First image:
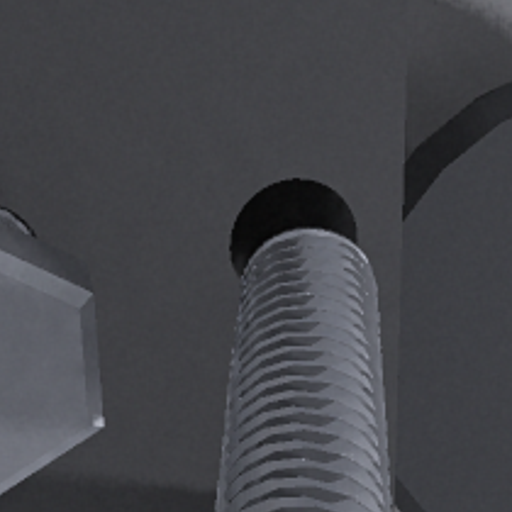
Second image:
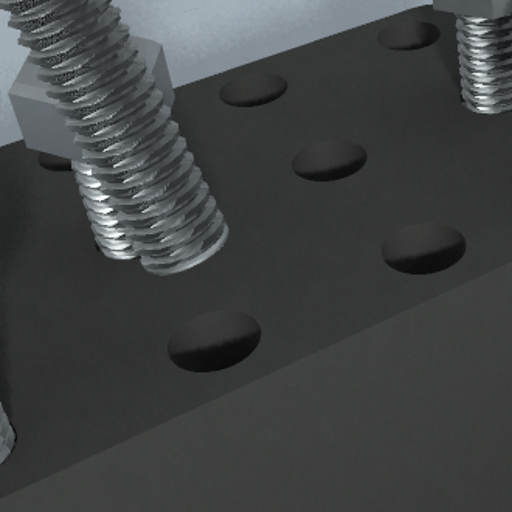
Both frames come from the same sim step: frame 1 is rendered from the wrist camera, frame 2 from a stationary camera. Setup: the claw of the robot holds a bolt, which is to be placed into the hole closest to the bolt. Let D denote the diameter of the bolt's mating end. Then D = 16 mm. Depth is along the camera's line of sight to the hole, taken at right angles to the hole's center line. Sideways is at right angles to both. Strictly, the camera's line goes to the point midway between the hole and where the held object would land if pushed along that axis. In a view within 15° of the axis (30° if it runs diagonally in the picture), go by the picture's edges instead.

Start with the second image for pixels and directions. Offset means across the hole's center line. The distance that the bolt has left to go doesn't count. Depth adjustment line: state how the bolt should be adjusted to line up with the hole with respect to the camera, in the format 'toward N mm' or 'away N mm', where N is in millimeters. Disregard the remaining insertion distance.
toward 2.0 mm
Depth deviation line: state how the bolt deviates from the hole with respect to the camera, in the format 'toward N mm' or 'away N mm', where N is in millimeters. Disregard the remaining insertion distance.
away 2.0 mm
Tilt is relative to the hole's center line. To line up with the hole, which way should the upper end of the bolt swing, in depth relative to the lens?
Toward the lens
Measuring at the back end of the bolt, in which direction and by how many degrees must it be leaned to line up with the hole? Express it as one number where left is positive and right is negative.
-11.2°
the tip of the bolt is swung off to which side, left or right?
right
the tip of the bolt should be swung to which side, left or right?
left
